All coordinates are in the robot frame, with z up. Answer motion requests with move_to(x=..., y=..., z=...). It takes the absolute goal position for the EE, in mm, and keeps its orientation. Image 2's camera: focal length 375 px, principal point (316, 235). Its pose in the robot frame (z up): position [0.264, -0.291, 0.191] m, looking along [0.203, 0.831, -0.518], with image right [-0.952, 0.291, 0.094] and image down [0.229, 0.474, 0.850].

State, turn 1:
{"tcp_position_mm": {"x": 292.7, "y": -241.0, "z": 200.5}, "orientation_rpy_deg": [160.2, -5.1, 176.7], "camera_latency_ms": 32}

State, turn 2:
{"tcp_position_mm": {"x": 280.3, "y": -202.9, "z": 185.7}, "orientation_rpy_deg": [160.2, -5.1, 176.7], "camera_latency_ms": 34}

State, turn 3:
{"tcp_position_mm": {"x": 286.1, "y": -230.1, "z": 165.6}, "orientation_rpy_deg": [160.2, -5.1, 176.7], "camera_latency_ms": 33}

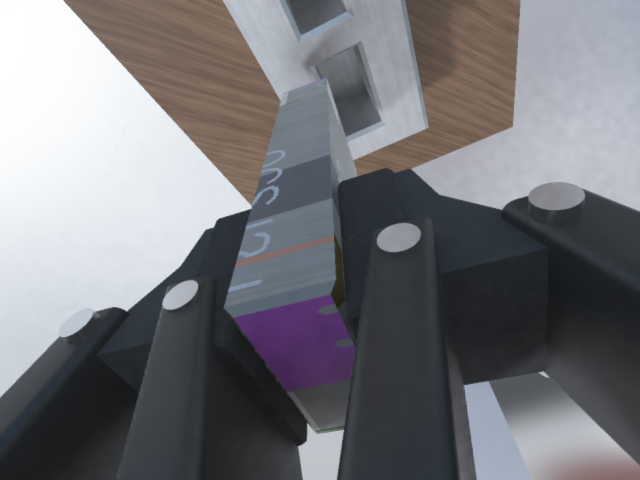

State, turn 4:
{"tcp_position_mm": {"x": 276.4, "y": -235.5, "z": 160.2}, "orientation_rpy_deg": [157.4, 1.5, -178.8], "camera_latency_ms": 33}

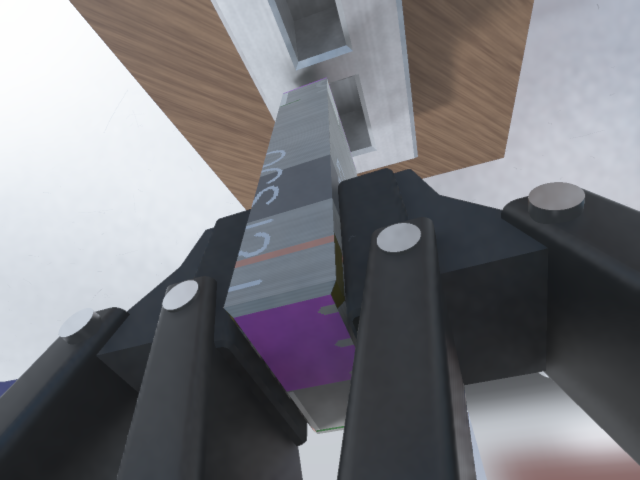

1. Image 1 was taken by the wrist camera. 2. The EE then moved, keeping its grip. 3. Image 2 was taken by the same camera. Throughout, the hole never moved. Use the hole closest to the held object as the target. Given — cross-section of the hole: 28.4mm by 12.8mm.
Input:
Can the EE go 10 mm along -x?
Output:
move_to(x=266.4, y=-235.5, z=160.2)

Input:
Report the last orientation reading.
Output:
[157.4, 1.5, -178.8]

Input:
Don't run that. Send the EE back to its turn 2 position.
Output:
move_to(x=280.3, y=-202.9, z=185.7)
